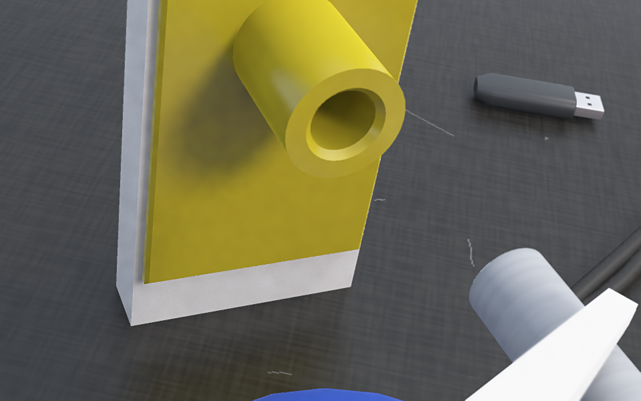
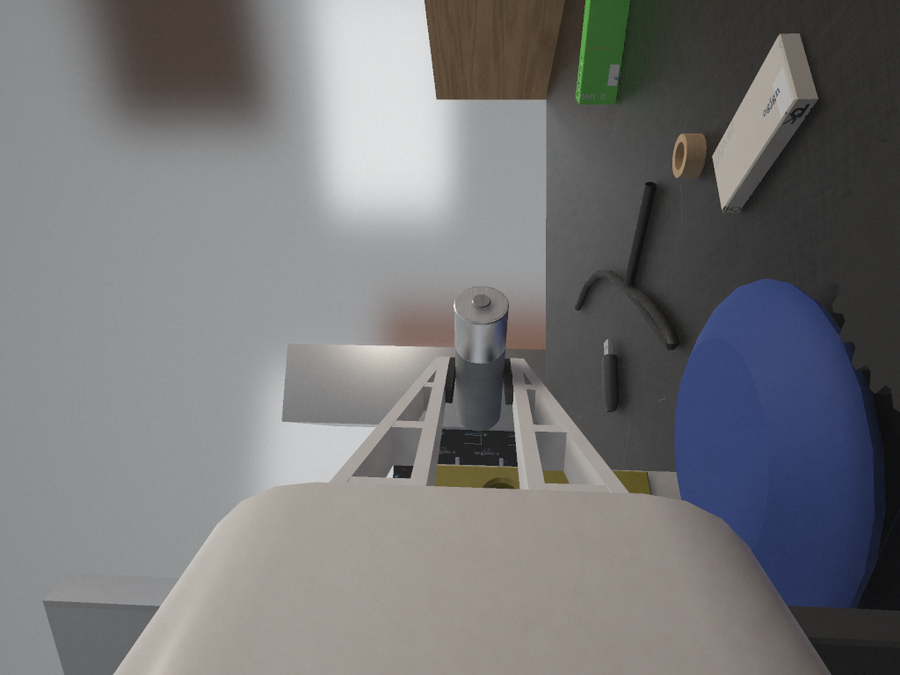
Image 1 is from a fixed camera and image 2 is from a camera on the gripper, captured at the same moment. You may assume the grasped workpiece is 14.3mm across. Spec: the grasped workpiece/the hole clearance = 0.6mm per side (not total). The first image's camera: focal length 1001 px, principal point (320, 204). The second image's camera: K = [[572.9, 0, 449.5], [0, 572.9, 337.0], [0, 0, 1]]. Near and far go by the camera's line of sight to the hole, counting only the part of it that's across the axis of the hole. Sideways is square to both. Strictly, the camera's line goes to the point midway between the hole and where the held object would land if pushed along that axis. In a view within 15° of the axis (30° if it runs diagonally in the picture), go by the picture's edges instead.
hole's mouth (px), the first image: (346, 125)
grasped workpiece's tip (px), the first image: (505, 279)
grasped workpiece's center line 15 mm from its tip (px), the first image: (555, 343)
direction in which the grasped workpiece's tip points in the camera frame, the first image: [-0.39, -0.61, 0.69]
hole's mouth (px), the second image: (502, 498)
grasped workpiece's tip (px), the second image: (478, 412)
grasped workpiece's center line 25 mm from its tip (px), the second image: (479, 364)
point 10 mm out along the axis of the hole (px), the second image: (503, 487)
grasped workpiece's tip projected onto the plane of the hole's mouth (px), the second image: (476, 497)
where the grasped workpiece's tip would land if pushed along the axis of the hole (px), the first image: (354, 83)

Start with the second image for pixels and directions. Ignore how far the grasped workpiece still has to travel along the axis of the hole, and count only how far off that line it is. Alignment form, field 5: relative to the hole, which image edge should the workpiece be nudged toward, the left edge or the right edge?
Right edge

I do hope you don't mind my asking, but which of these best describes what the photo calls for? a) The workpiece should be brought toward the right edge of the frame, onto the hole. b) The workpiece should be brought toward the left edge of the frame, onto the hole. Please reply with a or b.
a
